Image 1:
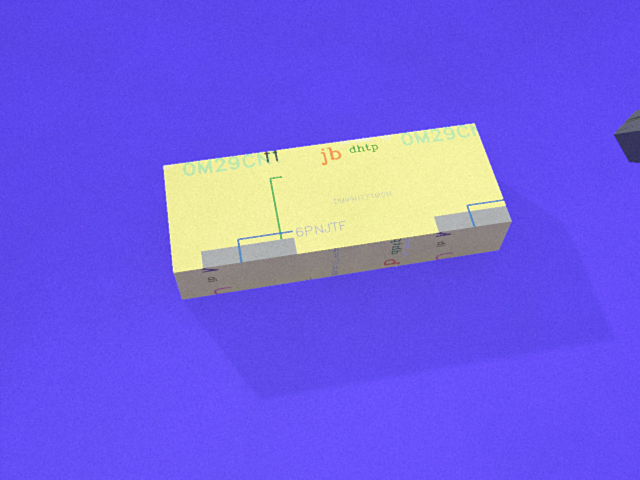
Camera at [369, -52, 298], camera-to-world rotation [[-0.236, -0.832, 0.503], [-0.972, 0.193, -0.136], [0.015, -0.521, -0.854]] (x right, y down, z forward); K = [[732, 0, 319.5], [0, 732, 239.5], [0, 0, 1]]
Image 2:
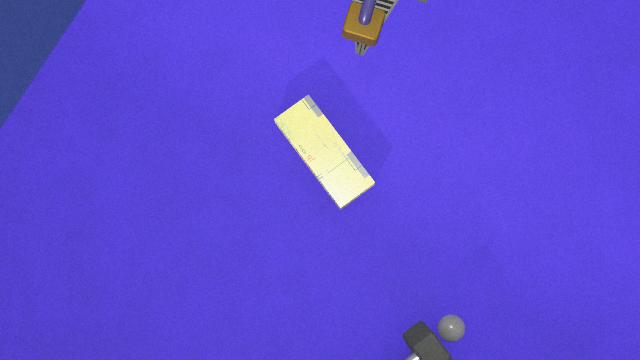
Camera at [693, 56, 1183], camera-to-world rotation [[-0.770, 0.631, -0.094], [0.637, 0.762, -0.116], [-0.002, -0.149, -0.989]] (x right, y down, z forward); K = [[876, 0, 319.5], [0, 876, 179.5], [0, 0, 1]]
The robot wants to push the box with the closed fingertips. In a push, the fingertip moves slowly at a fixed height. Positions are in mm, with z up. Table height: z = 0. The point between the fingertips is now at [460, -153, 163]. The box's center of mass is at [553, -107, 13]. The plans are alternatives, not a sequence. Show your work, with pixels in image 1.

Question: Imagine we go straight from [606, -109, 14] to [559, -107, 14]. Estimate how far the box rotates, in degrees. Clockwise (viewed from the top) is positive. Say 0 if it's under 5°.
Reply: Center of mass: [333, 208]
Path: [311, 121] to [329, 197]
Looking along the push, its line passes 1 mm right of the center of mass.
That leaves almost no lever to turn it.
Answer: 0

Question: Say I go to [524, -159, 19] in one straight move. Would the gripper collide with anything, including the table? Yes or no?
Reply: Path of the gripper's tip: [631, 136] to [461, 230]
Height above the table: 163 mm to 19 mm
After 149 mm, a finger hits the box at [477, 226].
Answer: Yes

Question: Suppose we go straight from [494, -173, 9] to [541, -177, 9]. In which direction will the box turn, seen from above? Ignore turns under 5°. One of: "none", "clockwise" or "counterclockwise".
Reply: Center of mass: [333, 208]
Path: [508, 293] to [481, 207]
Looking along the push, its line passes 71 mm right of the center of mass.
Pushing on the right turns it counterclockwise.
Answer: counterclockwise

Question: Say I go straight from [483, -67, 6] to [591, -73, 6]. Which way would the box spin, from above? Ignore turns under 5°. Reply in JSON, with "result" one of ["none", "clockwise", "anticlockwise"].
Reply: Center of mass: [333, 208]
Path: [282, 368] to [248, 166]
Looking along the push, its line passes 36 mm left of the center of mass.
Pushing on the left turns it clockwise.
Answer: {"result": "clockwise"}

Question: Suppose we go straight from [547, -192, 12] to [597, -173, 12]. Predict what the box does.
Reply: Center of mass: [333, 208]
Path: [506, 186] to [437, 116]
Looking along the push, its line passes 78 mm right of the center of mass.
Pushing on the right turns it counterclockwise.
Answer: It slides, and turns counterclockwise by about 15° (seen from above).
